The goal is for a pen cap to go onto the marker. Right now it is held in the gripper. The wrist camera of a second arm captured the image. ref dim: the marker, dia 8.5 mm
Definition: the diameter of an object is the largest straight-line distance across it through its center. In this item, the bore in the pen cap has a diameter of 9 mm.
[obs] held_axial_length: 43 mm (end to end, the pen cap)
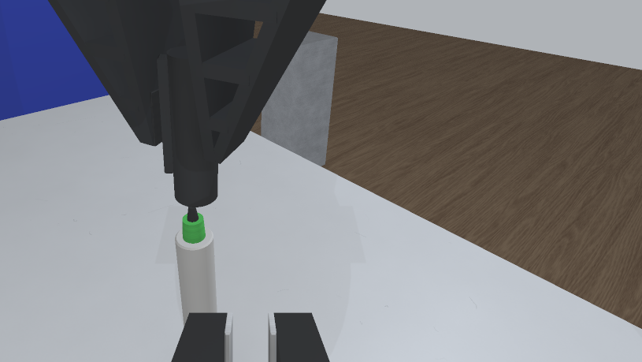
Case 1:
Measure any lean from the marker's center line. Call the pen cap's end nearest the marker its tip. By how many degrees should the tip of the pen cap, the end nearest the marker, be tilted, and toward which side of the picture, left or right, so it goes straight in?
2° to the right
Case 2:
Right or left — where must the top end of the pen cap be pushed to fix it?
It must be pushed to the left.
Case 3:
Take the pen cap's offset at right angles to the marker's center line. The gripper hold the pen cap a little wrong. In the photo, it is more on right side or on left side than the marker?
Right side
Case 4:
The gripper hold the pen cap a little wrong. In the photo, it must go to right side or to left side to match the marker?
Left side
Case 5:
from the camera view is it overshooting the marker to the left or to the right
to the right
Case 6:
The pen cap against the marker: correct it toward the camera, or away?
away
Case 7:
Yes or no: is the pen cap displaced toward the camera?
Yes
